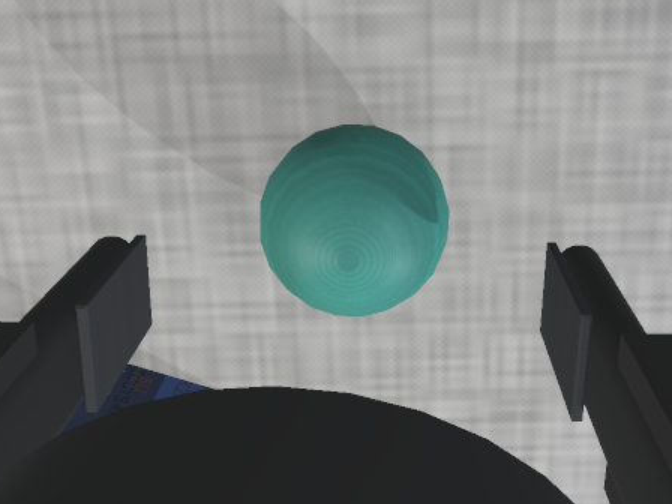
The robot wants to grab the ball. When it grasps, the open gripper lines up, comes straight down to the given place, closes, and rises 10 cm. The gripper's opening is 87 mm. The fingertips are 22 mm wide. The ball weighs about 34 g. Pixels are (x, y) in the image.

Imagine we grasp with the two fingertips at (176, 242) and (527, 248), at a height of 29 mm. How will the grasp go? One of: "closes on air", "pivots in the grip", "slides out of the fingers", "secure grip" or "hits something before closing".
secure grip
